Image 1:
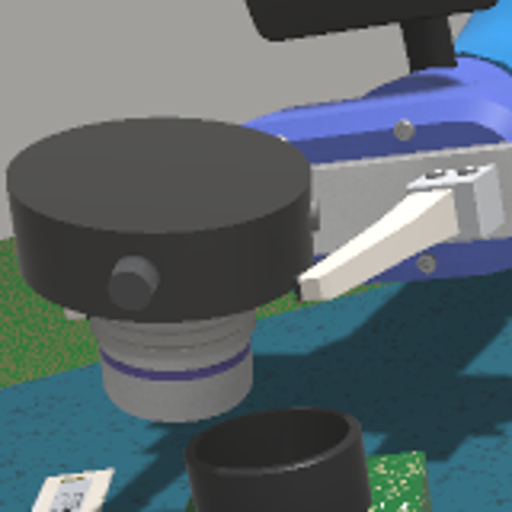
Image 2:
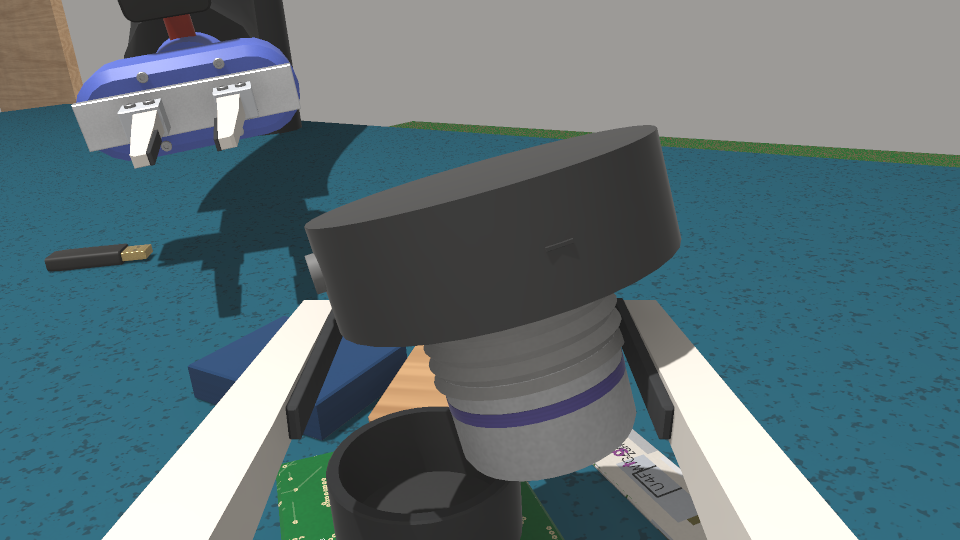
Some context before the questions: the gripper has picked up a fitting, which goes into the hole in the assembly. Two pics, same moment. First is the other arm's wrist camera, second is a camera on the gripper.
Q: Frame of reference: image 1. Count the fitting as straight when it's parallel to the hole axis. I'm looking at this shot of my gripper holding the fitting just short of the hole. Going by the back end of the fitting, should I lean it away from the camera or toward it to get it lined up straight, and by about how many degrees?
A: Away from the camera, 13°
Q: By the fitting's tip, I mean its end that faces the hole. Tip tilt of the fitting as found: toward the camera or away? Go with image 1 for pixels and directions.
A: As found, the tip is tilted 13° away from the camera.
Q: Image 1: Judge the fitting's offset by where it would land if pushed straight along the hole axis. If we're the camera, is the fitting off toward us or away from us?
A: away from us
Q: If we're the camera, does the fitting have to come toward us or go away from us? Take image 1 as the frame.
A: toward us
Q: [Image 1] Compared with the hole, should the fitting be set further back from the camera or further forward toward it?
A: Further forward
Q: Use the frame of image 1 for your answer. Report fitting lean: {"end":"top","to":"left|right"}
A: {"end":"top","to":"right"}
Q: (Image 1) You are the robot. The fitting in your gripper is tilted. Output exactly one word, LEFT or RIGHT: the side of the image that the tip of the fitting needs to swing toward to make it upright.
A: RIGHT
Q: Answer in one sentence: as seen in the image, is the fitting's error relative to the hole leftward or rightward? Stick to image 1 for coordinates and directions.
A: Its error is leftward.
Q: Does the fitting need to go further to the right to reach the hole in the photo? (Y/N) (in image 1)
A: Y
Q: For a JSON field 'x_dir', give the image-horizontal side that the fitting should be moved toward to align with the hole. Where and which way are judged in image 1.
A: right
